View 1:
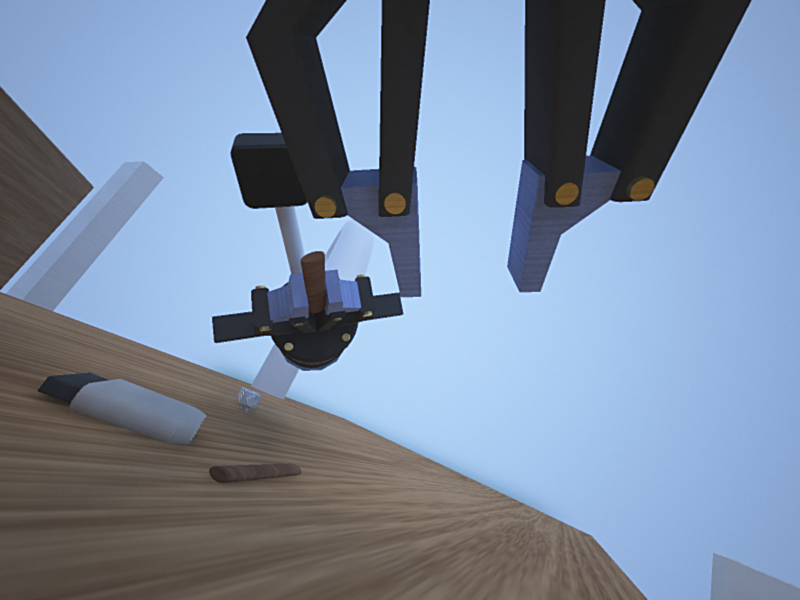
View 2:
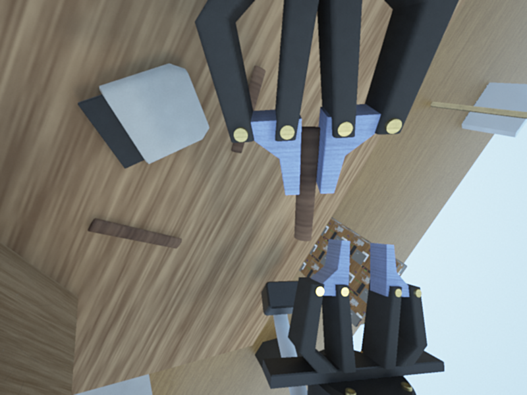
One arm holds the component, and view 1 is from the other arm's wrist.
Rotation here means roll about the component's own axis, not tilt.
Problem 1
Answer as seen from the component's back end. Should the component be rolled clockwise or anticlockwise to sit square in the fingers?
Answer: Anticlockwise

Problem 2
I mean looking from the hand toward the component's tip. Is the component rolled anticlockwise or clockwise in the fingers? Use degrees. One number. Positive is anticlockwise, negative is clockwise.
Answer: -17.1

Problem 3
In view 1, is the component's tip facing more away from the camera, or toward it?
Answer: Toward

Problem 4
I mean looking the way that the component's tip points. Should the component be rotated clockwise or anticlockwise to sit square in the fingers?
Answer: Anticlockwise
